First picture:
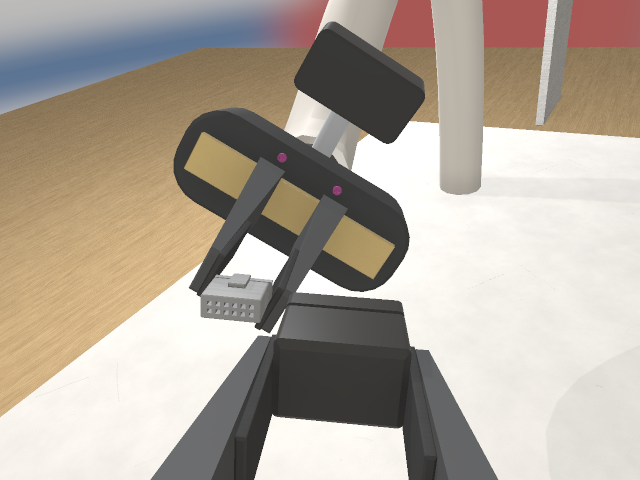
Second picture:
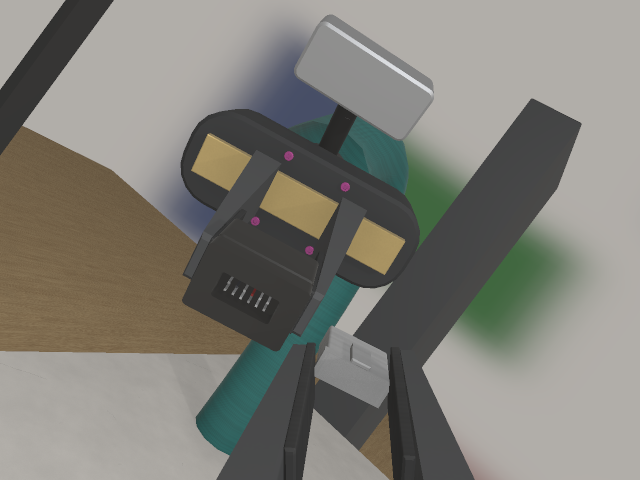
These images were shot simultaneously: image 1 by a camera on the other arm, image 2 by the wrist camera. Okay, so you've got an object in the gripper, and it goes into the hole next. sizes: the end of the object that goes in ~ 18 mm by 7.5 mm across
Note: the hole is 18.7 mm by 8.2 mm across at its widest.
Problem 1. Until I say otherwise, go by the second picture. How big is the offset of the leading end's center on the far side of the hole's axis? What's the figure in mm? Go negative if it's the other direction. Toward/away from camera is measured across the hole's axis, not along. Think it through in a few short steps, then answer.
The second picture: leading end at (353, 349), hole at (245, 298)
The first picture: leading end at (230, 309), hole at (343, 330)
Let g be the gap along the axis, d the offset away from the second picture's camera, and s the offset to the right in the second picture
s ≈ 33.2 mm
In the second picture it looks -2.3 mm out along the axis: 0.44 g + 0.87 d - 0.23 s = -2.3
In the first picture it looks 3.4 mm out along the axis: 0.44 g - 0.87 d + 0.2 s = 3.4
Solving: g = 2.4 mm, d = 4.9 mm
Answer: 4.9

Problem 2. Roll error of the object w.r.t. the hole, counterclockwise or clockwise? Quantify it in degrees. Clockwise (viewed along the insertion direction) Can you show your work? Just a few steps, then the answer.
Across its leading end, its midline runs from (324, 335) to (381, 363)
Matched to the hole, that would run from (324, 334) to (380, 364)
So it's rolled about 1° counterclockwise
Answer: counterclockwise, 1°

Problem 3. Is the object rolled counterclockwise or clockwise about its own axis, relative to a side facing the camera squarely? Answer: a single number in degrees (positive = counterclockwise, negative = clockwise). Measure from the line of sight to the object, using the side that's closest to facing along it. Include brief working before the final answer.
Across its leading end, its midline runs from (324, 335) to (381, 363)
Square to the camera, that would run from (321, 347) to (385, 351)
So it's rolled about 26° clockwise
Answer: -26

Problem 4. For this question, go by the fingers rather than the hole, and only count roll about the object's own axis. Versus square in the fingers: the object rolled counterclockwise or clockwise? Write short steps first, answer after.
Across its leading end, its midline runs from (324, 335) to (381, 363)
Square in the fingers, that would run from (321, 347) to (385, 351)
So it's rolled about 26° clockwise
Answer: clockwise
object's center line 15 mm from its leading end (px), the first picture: (241, 289)
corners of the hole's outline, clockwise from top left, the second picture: (221, 271), (281, 302), (268, 325), (209, 294)
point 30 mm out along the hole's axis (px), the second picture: (215, 350)
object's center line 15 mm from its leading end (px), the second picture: (351, 377)
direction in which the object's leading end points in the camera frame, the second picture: [0.08, -0.27, 0.96]
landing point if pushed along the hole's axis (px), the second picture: (353, 345)
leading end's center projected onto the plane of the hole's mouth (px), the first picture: (228, 312)
